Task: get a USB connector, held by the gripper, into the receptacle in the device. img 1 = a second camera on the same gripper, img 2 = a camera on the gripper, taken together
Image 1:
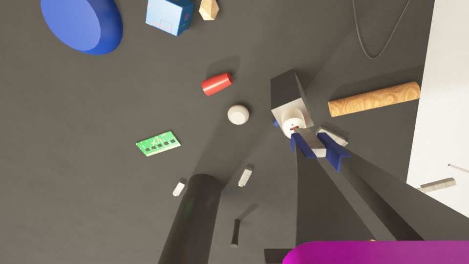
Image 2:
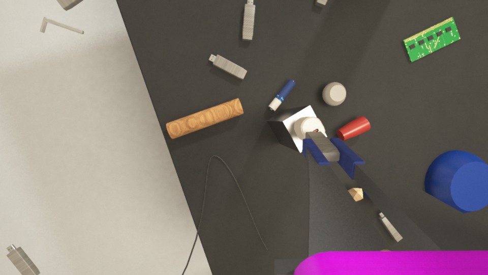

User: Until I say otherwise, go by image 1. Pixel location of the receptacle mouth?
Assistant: [294, 128]
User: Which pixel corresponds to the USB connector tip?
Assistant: [298, 129]
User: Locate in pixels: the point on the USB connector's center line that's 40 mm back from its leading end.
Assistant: [313, 147]
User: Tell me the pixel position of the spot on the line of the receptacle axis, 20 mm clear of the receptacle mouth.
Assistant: [296, 141]
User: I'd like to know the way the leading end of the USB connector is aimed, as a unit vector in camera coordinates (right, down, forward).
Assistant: [0.03, -0.34, 0.94]
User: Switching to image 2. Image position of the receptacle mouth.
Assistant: [314, 131]
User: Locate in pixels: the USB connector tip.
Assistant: [311, 132]
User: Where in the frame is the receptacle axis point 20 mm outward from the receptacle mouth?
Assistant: [324, 133]
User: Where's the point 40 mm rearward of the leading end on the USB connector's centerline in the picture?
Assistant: [326, 151]
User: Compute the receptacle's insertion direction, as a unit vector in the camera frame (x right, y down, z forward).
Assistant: [-0.08, -0.07, 0.99]
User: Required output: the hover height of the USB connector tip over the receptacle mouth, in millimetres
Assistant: 2.0 mm
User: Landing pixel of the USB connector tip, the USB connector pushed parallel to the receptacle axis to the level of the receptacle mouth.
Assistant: [310, 132]
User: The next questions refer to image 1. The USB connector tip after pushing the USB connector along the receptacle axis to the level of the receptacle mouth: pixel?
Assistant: [298, 127]
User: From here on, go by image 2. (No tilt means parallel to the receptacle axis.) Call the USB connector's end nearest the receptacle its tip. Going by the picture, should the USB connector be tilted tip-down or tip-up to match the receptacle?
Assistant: tip-down
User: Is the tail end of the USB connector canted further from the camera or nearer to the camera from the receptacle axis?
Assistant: nearer
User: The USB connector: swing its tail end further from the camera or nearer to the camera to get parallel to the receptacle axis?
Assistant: further
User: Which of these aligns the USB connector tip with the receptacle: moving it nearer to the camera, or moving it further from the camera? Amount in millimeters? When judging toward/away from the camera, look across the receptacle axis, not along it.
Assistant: further, 3.6 mm
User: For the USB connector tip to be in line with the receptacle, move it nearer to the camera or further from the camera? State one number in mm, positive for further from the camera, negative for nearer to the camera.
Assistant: +3.6
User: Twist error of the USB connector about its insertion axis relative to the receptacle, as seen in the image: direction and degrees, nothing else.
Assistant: clockwise 27.6°
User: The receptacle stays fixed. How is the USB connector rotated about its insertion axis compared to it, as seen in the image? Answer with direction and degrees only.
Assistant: clockwise 27.6 degrees
